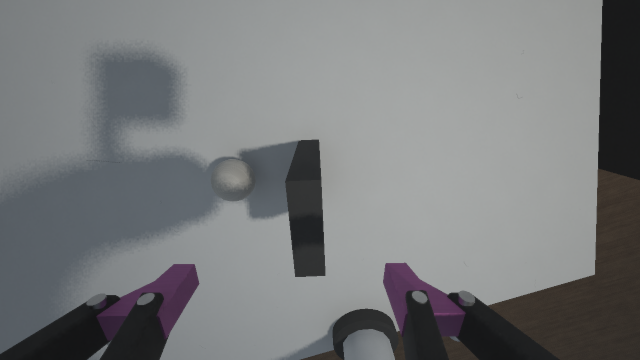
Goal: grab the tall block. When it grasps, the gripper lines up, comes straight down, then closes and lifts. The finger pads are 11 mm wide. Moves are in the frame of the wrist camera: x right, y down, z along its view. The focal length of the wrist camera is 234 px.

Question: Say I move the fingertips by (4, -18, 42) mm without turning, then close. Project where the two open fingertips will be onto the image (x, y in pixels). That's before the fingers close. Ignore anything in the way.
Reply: (242, 213) and (372, 213)

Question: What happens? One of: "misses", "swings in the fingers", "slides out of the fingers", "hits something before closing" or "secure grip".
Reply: misses
